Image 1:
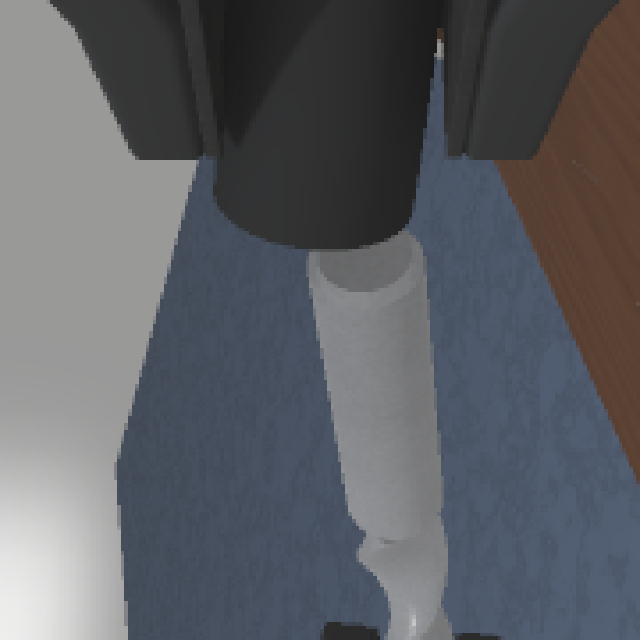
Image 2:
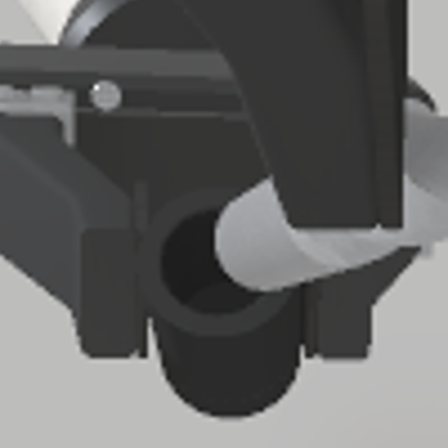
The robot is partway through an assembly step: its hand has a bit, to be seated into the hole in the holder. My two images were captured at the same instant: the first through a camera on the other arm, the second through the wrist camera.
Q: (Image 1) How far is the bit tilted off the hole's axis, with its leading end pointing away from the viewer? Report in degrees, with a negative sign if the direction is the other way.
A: -18
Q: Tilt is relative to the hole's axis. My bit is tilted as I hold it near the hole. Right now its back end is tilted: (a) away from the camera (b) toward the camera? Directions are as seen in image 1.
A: a
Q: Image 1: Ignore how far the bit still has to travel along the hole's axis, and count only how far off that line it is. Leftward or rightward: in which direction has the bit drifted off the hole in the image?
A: Rightward
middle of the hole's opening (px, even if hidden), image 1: [314, 197]
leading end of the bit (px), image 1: [364, 255]
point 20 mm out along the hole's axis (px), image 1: [297, 359]
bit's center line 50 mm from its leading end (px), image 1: [397, 512]
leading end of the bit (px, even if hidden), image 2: [263, 241]
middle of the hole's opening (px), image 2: [218, 261]
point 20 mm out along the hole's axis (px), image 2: [209, 198]
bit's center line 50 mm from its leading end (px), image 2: [350, 202]
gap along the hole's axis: 6 mm
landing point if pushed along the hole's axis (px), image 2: [264, 259]
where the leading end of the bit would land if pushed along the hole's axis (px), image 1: [371, 202]
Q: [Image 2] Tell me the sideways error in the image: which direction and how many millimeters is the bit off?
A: Right, 6 mm
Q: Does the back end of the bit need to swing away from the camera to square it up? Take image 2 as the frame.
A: Yes
